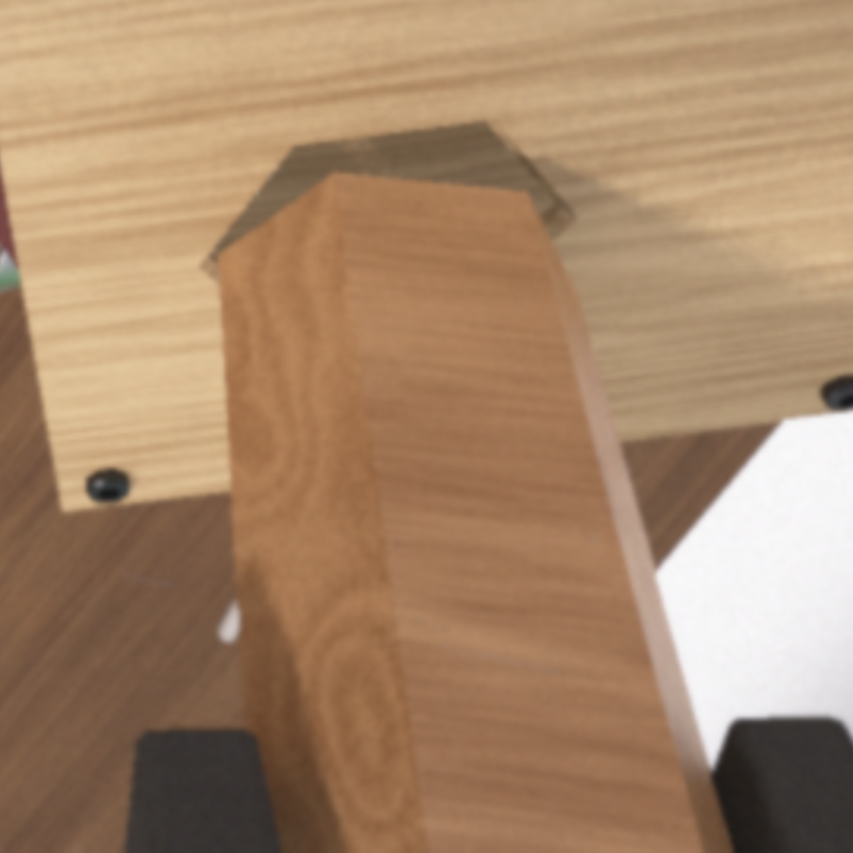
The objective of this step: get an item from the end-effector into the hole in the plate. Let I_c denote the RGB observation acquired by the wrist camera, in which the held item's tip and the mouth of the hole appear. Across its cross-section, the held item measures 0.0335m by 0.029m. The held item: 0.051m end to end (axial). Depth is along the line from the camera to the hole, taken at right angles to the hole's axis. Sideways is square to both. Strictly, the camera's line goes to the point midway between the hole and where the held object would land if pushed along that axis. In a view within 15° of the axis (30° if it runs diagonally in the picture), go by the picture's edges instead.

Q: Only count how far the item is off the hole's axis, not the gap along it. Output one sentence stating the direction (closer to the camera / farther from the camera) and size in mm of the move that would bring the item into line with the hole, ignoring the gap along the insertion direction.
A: Move it 1 mm closer to the camera.
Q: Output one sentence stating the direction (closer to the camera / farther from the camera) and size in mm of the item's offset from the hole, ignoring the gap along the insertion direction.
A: The item is 1 mm farther from the camera.
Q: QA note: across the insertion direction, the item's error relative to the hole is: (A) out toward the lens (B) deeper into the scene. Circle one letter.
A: B
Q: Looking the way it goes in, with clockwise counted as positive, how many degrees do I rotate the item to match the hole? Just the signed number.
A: -9
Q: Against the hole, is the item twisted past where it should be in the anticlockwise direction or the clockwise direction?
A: clockwise
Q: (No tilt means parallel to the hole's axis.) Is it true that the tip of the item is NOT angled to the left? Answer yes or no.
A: yes
